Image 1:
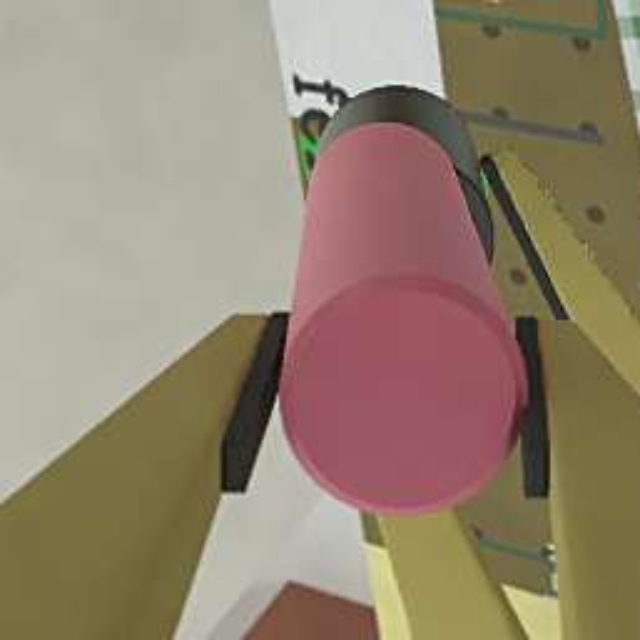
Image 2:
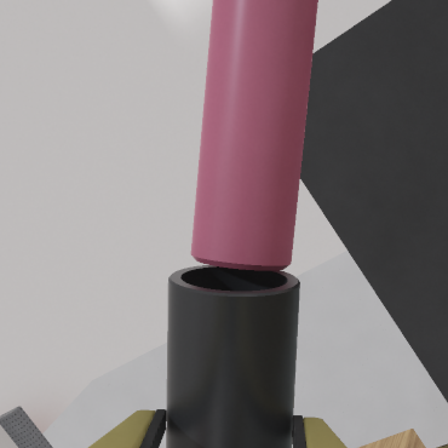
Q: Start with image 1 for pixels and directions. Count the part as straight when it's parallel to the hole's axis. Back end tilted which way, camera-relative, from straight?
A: Toward the camera.
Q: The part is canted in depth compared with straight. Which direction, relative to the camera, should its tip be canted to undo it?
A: Toward the camera
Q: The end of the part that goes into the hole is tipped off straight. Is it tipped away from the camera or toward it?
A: away
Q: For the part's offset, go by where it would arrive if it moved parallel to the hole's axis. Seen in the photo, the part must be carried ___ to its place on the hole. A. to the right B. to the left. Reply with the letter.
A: A
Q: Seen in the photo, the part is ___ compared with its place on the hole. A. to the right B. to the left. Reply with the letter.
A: B
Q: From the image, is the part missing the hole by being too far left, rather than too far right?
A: Yes
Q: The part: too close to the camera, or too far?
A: Too close
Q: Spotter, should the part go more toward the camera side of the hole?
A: No
